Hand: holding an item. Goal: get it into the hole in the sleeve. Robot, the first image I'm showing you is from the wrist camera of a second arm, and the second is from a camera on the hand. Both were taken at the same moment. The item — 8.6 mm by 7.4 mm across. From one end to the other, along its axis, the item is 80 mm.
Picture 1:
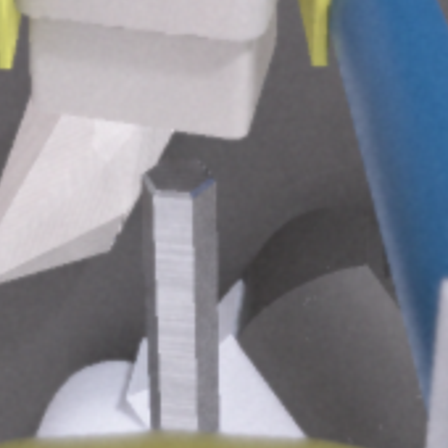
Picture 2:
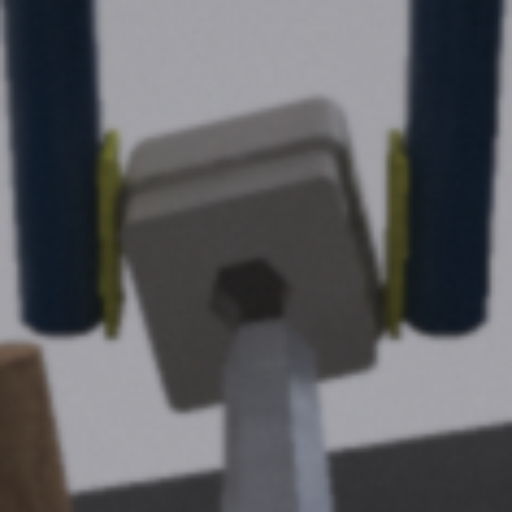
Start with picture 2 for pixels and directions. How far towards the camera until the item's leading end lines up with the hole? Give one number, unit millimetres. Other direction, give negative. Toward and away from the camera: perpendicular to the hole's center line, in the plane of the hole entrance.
1

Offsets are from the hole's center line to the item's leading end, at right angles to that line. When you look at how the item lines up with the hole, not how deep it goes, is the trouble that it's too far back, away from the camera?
Yes

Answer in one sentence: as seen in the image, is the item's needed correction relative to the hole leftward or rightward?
Its needed correction is leftward.

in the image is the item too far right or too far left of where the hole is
too far right

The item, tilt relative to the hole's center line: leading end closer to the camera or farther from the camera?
farther

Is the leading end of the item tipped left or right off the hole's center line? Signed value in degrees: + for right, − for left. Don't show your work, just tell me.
-2

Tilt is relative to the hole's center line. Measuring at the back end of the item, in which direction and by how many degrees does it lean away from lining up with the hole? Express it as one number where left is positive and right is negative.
-2°
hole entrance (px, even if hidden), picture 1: (159, 70)
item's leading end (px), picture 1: (177, 174)
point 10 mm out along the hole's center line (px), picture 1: (159, 150)
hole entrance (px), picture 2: (250, 298)
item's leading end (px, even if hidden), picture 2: (268, 357)
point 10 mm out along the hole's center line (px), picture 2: (247, 328)
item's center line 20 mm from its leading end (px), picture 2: (272, 427)
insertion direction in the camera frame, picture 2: [0.02, -0.41, 0.91]
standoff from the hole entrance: 14 mm
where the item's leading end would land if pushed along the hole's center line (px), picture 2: (270, 311)
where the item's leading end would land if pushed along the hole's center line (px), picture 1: (178, 63)
